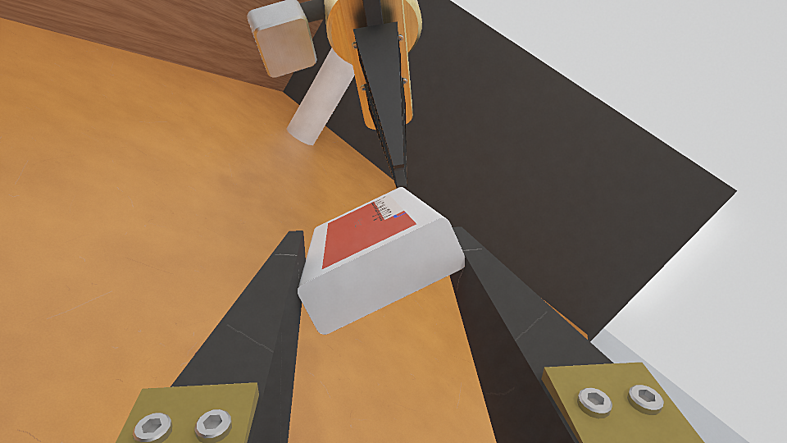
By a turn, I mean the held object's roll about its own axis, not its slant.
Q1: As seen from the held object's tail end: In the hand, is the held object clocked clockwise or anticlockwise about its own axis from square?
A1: anticlockwise
